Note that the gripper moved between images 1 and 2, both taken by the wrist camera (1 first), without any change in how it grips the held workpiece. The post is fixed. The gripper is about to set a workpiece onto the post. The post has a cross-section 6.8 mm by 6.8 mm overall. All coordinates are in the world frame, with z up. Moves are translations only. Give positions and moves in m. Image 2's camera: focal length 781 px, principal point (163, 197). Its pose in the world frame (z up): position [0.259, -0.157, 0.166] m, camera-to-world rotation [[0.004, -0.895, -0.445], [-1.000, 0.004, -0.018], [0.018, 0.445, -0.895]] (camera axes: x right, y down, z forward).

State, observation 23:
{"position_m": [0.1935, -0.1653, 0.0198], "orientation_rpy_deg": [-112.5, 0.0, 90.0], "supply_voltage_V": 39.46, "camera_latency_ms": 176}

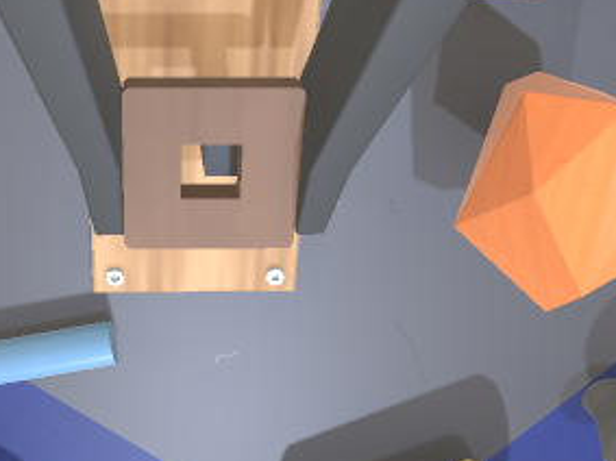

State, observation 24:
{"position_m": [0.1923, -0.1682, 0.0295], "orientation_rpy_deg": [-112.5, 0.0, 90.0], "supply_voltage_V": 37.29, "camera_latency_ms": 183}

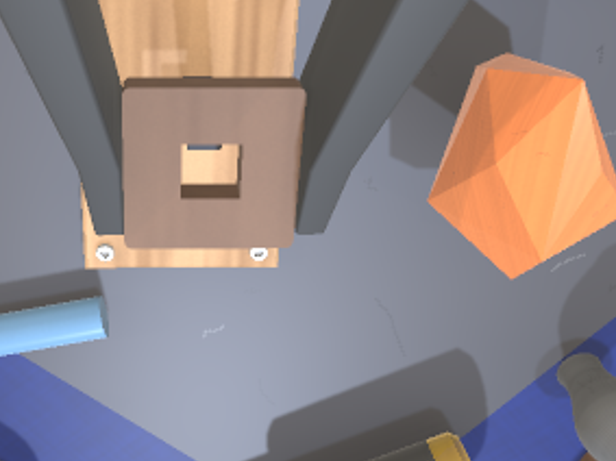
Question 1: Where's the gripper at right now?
[0.1923, -0.1682, 0.0295]
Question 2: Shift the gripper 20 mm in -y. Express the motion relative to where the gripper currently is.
[0.0000, -0.0200, 0.0000]
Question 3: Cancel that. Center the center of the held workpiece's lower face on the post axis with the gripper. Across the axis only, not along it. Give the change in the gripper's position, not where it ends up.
[0.0003, 0.0000, 0.0000]
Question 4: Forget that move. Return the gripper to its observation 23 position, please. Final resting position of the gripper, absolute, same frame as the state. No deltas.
[0.1935, -0.1653, 0.0198]
